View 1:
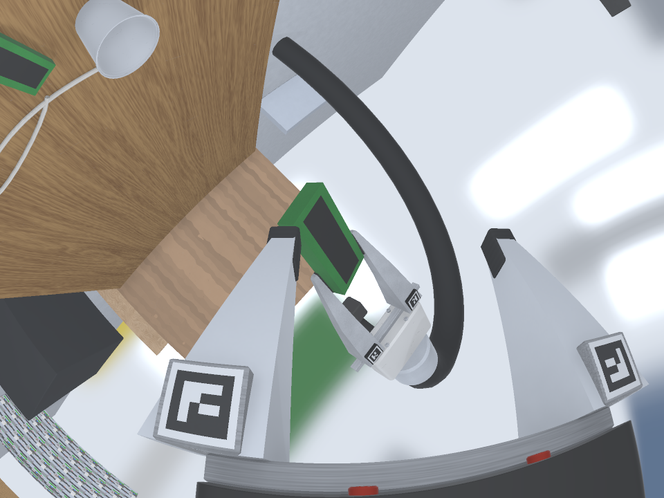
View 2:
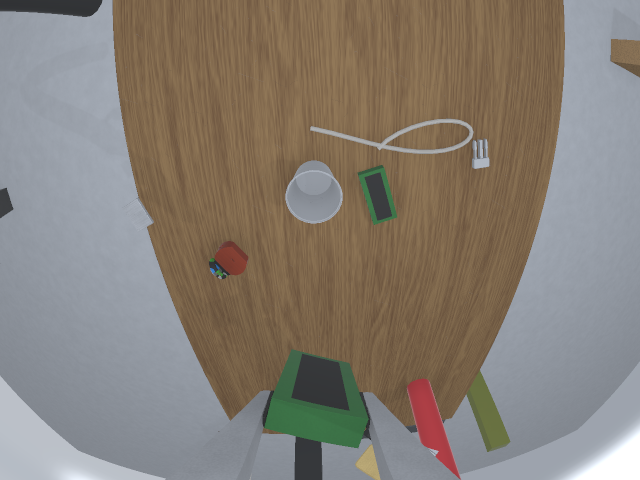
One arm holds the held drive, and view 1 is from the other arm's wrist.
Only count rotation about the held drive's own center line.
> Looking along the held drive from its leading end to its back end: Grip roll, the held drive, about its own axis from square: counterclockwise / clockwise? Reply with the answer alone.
Counterclockwise
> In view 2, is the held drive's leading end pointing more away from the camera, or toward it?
Away
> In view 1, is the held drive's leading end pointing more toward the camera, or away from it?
Toward
